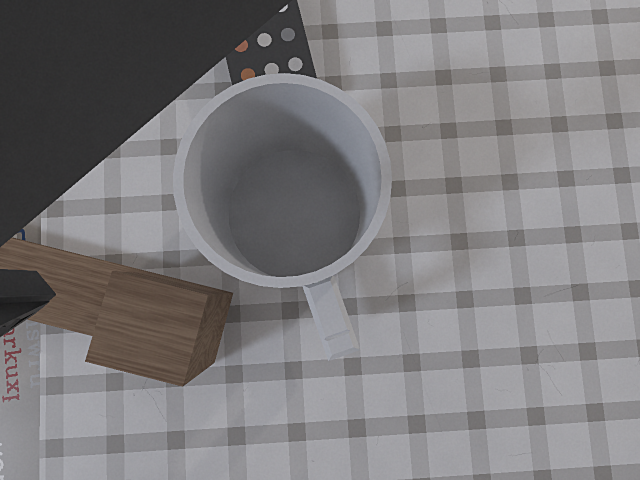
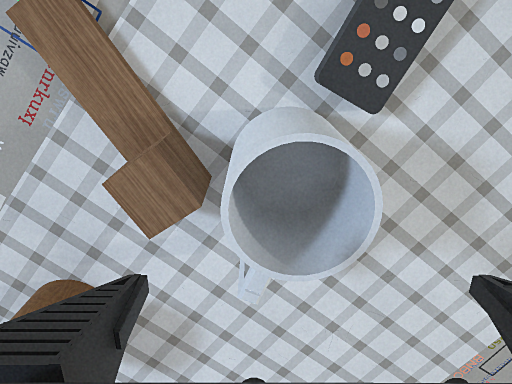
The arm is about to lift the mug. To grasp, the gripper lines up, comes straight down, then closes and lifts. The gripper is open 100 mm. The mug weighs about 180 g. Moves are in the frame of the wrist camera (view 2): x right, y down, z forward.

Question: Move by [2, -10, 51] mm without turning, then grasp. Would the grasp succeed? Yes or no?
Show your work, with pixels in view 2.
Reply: Open fingertips: [186, 232] and [408, 232]
Their height above the table: 82 mm
Way in: clear.
Between the pads: nothing. They close 5 mm short of it.
Answer: No

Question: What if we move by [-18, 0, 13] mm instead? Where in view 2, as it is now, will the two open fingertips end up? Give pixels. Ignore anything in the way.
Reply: [107, 273] and [395, 274]

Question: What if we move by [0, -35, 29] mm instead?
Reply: [170, 174] and [426, 174]
